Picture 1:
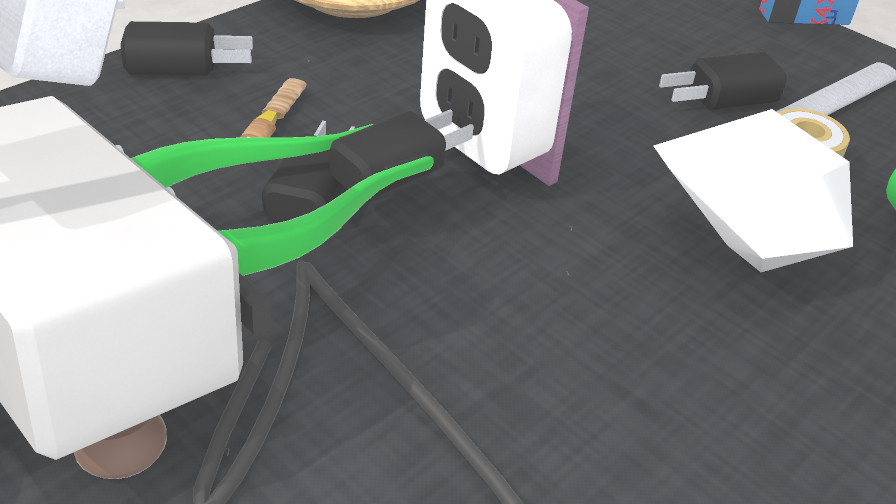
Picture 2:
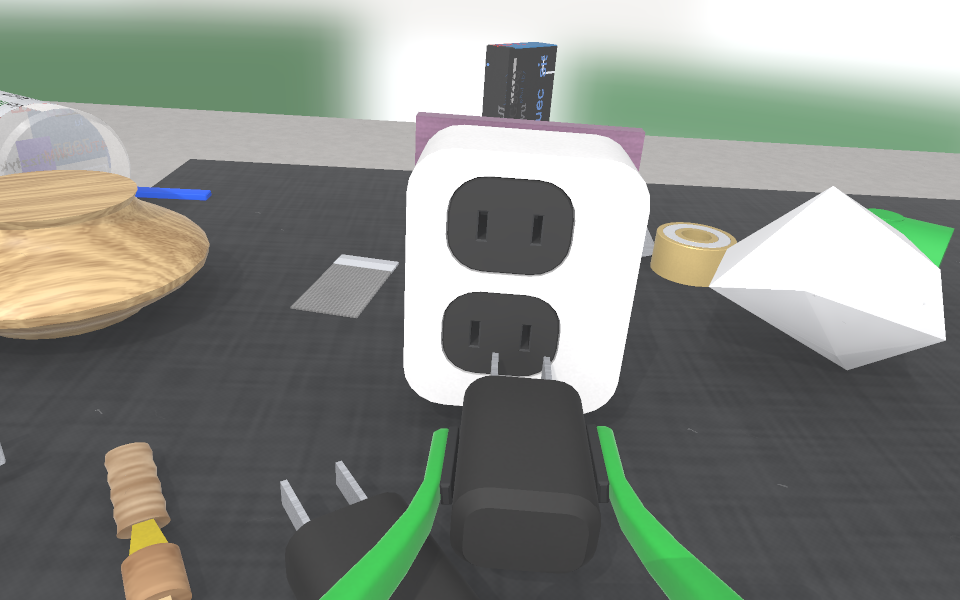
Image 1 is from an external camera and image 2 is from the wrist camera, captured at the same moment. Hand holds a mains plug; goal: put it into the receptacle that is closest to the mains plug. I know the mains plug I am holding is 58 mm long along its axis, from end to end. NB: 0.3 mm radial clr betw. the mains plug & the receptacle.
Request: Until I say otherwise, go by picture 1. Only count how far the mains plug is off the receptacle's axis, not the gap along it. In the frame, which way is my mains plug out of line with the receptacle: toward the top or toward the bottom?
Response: bottom
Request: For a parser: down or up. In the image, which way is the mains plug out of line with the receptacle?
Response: down
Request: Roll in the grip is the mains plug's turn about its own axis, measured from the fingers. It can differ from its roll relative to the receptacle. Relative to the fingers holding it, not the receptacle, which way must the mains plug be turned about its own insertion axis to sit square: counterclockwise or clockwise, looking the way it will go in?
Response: Counterclockwise
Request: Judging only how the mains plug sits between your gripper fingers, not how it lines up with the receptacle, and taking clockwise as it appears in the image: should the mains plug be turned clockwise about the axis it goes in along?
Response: No
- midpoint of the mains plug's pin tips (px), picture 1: [461, 123]
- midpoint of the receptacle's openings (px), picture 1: [459, 102]
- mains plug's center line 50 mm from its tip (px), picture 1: [362, 166]
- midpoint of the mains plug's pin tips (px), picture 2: [519, 364]
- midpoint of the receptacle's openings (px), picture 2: [500, 336]
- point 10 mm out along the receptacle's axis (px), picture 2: [499, 357]
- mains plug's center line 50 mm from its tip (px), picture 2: [523, 509]
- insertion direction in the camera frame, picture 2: [0.05, -0.43, 0.90]
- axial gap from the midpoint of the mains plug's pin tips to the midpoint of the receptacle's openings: 0.28 cm
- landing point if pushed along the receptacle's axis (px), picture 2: [519, 359]
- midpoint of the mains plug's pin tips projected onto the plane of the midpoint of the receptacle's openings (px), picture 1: [467, 121]
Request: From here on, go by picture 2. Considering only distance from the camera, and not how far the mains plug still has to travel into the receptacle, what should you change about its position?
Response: Move it closer to the camera
